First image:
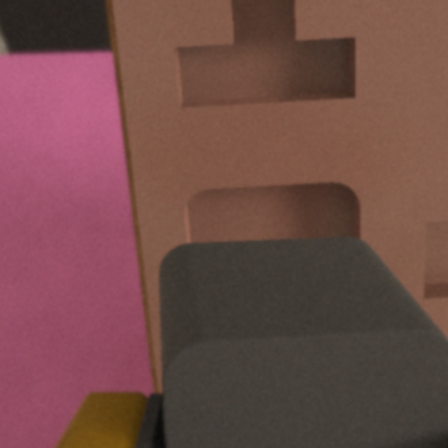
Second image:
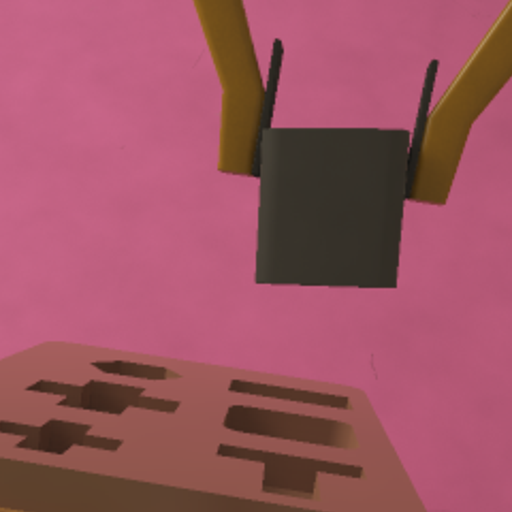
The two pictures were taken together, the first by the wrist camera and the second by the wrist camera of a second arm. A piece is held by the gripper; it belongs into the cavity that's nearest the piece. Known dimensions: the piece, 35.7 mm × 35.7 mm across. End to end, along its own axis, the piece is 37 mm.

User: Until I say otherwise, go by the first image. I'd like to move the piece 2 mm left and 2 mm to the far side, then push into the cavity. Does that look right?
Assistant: Not yet. That move goes the wrong way. Tilt the piece's rear end 6 degrees left, pivoting on its leading end. Turn it 3 degrees counterclockwise, as seen from its rear end. Shift the piece 2 mm right and 2 mm to the far side. Then slide it straight in.

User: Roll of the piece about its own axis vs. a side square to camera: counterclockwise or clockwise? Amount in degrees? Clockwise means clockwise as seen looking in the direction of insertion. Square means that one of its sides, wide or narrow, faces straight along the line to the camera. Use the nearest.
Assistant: Clockwise, 17 degrees
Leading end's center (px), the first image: (268, 340)
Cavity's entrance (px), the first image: (275, 269)
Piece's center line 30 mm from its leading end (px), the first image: (300, 435)
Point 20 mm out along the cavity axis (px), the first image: (279, 304)
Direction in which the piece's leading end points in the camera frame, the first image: [-0.13, -0.40, 0.91]
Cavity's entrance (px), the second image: (290, 425)
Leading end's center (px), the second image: (325, 283)
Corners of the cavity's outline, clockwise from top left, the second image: (230, 403), (351, 422), (361, 451), (221, 428)
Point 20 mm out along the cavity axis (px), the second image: (302, 356)
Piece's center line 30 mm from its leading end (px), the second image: (333, 166)
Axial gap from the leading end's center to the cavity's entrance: 40 mm
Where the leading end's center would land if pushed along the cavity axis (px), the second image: (299, 428)
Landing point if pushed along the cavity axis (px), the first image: (262, 261)

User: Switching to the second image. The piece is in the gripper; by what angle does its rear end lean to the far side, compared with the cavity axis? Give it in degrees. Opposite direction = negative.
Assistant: 0
